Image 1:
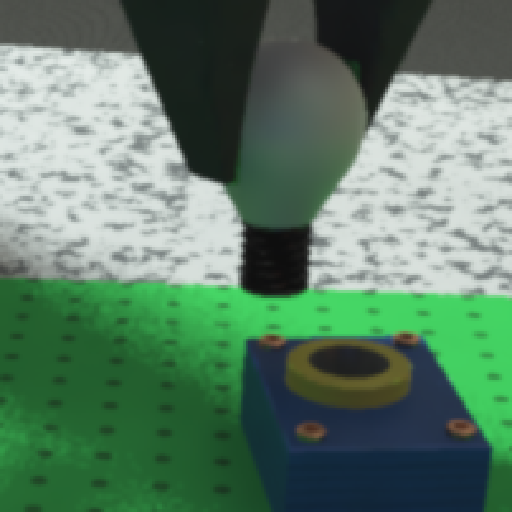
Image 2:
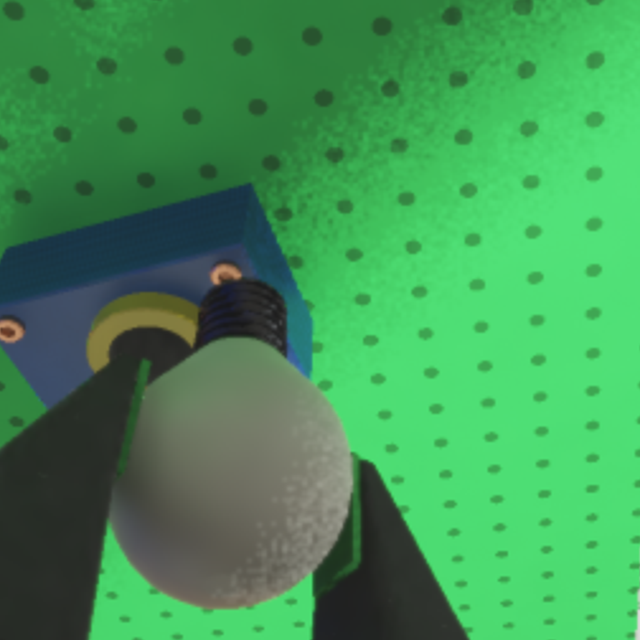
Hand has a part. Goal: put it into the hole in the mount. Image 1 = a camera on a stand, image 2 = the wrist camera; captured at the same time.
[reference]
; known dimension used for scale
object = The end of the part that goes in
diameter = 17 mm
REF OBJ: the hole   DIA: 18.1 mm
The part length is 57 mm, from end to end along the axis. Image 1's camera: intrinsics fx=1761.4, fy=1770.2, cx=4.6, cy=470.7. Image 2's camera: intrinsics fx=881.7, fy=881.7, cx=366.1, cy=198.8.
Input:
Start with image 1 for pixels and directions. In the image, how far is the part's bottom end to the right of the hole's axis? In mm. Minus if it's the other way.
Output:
-18
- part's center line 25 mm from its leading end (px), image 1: [278, 182]
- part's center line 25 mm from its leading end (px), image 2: [236, 408]
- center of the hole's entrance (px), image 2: [152, 358]
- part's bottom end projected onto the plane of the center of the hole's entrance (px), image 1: [271, 317]
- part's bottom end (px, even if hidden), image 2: [243, 309]
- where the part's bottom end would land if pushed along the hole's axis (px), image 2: [247, 283]
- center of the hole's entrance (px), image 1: [349, 361]

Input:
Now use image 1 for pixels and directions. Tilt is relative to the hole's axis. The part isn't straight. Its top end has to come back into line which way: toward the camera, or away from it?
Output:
toward

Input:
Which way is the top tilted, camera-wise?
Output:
Away from the camera.

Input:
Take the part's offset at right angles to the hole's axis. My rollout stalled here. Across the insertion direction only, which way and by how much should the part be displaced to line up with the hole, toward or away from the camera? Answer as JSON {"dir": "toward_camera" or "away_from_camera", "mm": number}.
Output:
{"dir": "toward_camera", "mm": 23}

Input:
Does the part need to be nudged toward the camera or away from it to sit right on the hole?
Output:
Toward it
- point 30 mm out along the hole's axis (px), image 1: [361, 233]
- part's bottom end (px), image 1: [273, 287]
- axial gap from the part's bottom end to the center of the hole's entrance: 8 mm
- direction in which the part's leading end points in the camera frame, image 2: [-0.07, -0.55, 0.83]
